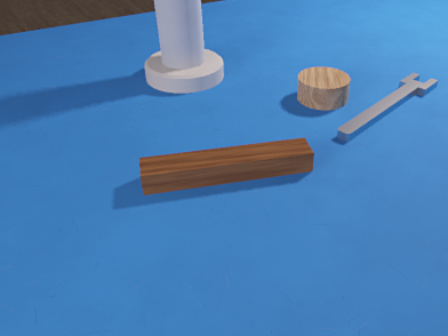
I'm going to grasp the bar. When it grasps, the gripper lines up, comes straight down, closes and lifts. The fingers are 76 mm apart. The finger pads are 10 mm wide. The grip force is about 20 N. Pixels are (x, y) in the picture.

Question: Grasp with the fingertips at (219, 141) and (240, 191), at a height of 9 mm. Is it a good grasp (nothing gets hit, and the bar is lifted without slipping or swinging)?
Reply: Yes
